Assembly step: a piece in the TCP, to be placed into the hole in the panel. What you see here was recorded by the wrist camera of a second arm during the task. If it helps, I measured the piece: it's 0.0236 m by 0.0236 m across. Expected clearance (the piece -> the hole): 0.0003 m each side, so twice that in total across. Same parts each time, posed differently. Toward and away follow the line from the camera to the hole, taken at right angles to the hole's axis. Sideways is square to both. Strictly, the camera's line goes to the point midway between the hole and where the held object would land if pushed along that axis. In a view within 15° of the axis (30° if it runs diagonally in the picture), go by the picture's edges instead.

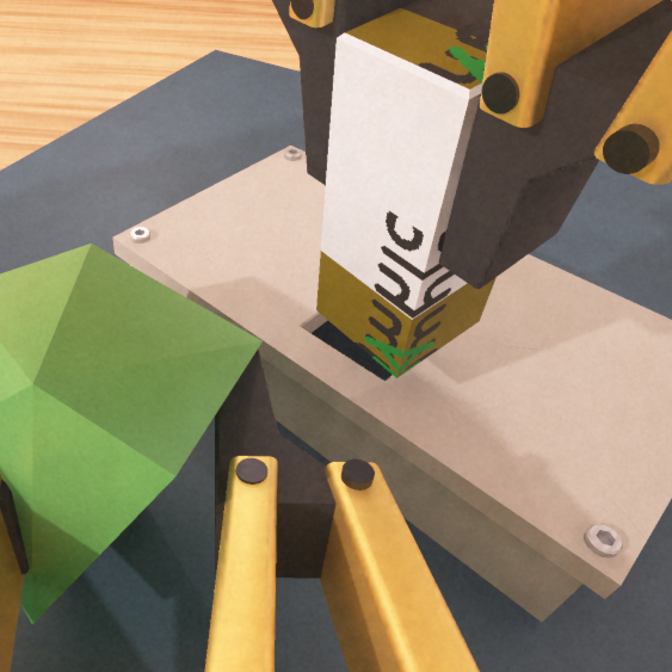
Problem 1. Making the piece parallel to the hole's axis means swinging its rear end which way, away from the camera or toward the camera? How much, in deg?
away, 6 degrees

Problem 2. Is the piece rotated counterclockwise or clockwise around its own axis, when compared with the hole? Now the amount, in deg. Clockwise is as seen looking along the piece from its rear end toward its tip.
clockwise, 9 degrees

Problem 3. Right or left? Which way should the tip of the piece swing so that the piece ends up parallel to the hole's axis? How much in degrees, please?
left, 3 degrees

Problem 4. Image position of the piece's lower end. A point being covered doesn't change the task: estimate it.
(395, 317)

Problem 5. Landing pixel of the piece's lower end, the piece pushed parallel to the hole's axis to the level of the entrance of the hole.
(382, 359)

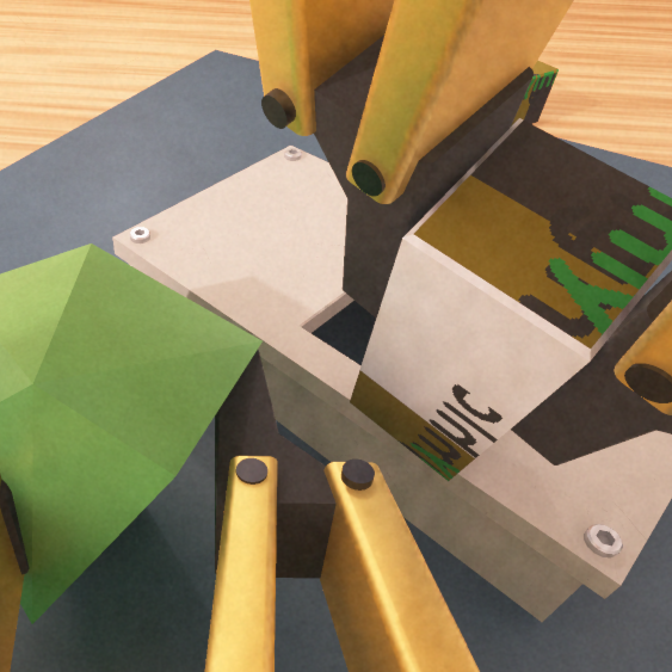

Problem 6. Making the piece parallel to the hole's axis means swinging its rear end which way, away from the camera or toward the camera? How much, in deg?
away, 21 degrees

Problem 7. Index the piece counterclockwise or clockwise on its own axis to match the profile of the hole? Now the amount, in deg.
clockwise, 1 degree

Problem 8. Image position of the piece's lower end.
(433, 399)

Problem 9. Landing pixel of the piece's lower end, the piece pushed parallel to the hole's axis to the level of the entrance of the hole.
(424, 419)

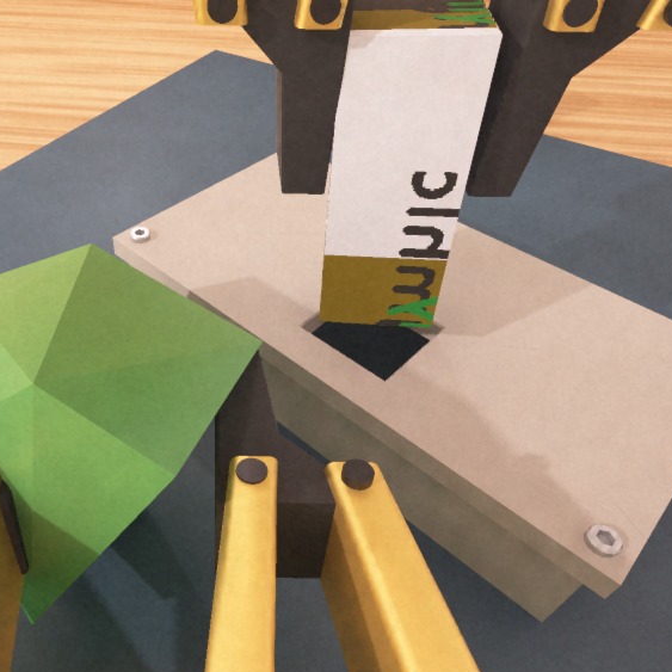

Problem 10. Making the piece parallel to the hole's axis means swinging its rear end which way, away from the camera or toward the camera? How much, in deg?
toward, 2 degrees

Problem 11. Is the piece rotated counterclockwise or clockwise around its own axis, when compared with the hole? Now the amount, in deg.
counterclockwise, 36 degrees

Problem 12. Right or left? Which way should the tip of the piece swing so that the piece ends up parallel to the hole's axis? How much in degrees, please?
left, 5 degrees

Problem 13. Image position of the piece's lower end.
(372, 294)

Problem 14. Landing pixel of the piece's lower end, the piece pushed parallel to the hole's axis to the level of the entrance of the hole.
(365, 322)

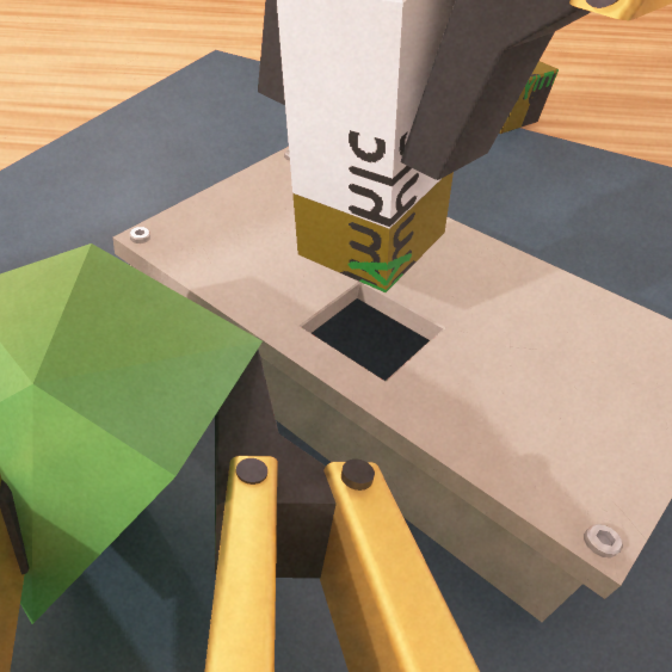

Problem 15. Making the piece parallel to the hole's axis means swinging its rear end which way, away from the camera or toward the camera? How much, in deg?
away, 6 degrees

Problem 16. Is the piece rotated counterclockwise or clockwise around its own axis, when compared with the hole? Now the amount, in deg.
counterclockwise, 2 degrees

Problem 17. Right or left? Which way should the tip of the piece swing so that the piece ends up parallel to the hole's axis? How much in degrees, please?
left, 9 degrees

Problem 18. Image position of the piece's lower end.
(370, 246)

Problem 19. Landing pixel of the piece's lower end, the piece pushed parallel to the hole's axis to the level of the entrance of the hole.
(357, 299)

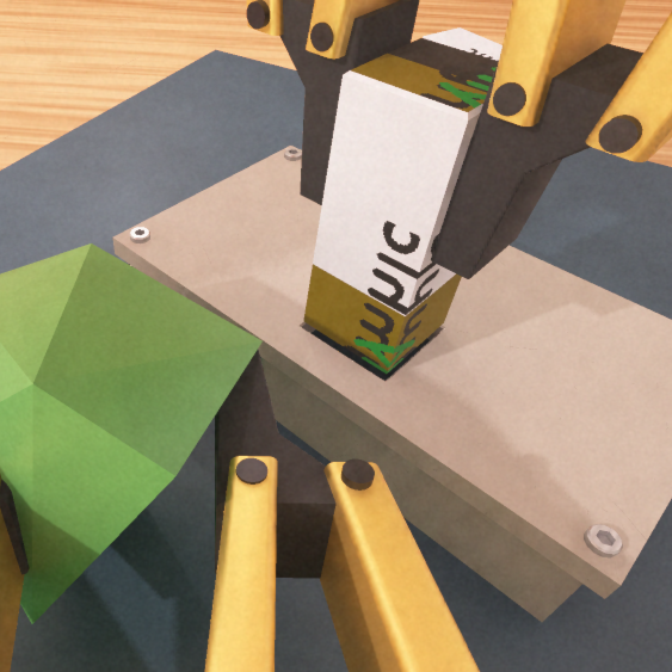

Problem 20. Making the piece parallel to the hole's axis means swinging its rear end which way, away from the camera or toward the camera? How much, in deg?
0 degrees

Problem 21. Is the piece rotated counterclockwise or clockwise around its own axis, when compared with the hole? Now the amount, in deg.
0 degrees

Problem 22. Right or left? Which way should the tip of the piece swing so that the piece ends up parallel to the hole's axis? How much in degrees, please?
0 degrees

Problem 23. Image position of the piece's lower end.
(372, 324)

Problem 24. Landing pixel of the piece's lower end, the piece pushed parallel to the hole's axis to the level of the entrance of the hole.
(372, 326)

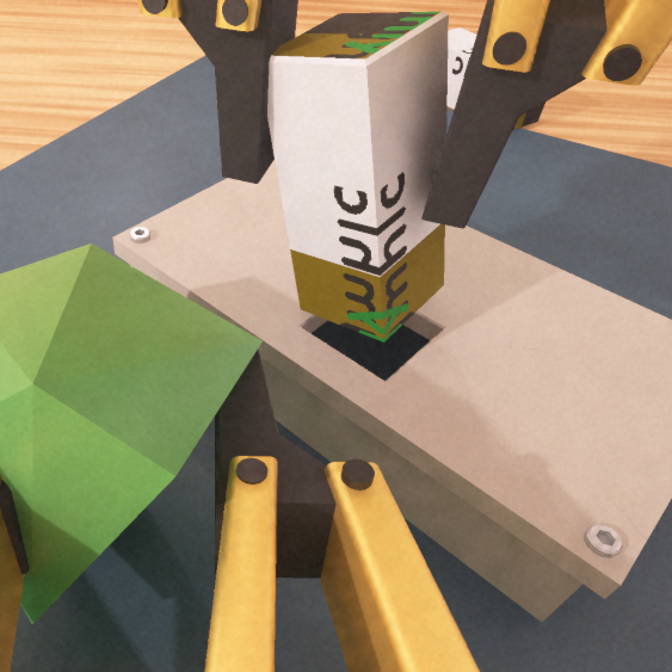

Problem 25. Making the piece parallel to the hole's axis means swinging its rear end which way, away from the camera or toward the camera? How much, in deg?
toward, 1 degree

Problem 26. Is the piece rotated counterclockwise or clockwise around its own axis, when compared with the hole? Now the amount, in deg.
0 degrees

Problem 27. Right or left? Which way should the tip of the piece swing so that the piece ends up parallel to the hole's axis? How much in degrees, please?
left, 15 degrees

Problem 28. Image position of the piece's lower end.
(370, 300)

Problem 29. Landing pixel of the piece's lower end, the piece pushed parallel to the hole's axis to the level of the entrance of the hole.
(366, 317)

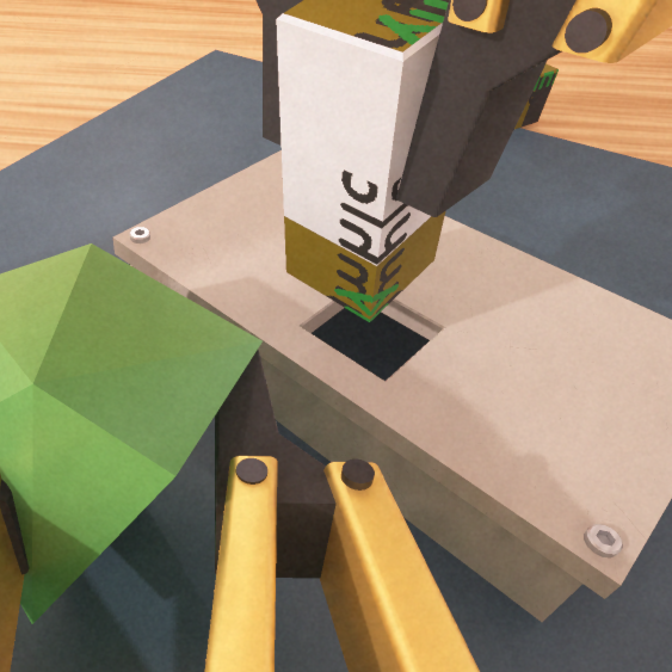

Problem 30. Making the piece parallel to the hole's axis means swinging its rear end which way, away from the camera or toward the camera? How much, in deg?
away, 9 degrees

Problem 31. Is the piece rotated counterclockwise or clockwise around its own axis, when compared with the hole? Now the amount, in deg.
0 degrees

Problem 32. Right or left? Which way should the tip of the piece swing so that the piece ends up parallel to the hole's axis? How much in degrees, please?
left, 5 degrees

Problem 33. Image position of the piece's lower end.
(359, 268)

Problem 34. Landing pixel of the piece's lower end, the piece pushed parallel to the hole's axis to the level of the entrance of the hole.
(349, 311)

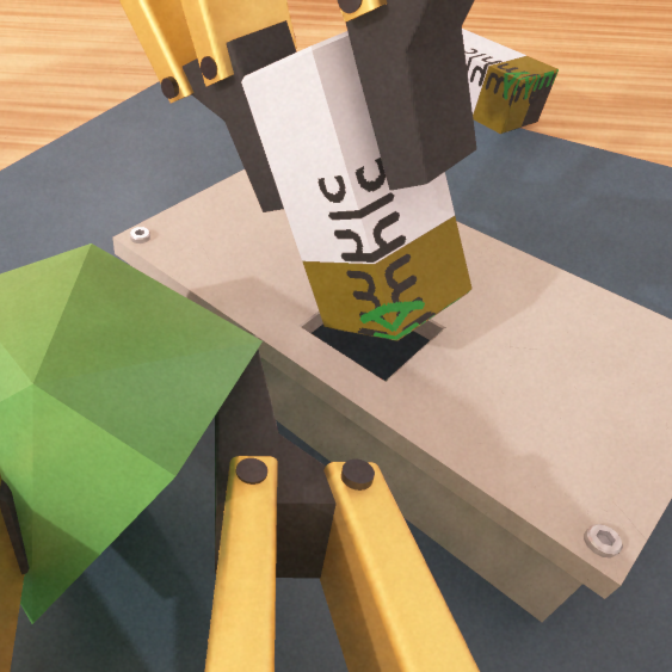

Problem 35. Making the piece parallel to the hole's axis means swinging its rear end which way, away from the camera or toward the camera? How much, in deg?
toward, 14 degrees

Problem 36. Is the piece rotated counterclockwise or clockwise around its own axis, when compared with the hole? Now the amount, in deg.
clockwise, 10 degrees

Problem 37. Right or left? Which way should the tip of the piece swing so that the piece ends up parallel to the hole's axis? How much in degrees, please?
left, 29 degrees

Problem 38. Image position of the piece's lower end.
(395, 311)

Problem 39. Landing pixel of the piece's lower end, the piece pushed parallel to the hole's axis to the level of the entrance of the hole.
(389, 333)
